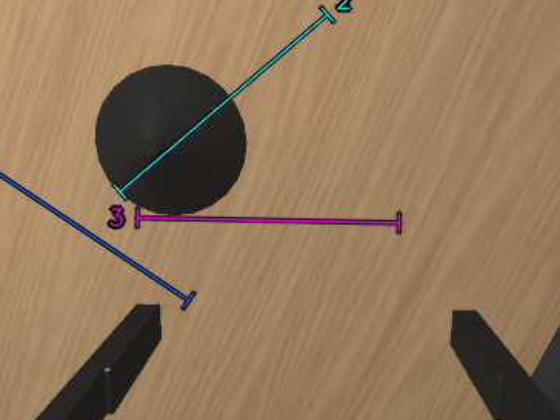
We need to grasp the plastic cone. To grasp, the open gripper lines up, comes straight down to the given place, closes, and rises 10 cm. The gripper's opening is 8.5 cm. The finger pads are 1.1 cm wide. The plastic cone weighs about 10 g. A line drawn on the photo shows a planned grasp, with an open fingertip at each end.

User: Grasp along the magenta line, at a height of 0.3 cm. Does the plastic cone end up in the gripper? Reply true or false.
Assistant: false
